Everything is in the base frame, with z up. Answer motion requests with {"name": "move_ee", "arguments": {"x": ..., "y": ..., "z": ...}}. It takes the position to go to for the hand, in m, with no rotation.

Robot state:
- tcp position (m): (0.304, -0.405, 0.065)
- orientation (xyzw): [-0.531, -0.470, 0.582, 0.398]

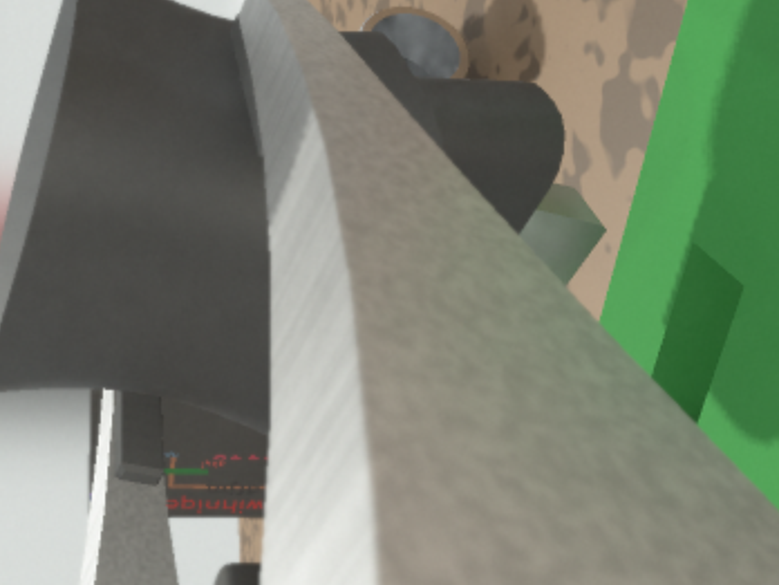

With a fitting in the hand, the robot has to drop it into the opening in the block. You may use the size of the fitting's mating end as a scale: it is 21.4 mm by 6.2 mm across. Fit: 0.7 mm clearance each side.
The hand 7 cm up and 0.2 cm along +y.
{"name": "move_ee", "arguments": {"x": 0.304, "y": -0.403, "z": 0.135}}
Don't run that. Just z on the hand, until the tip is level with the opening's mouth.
{"name": "move_ee", "arguments": {"x": 0.304, "y": -0.405, "z": 0.053}}
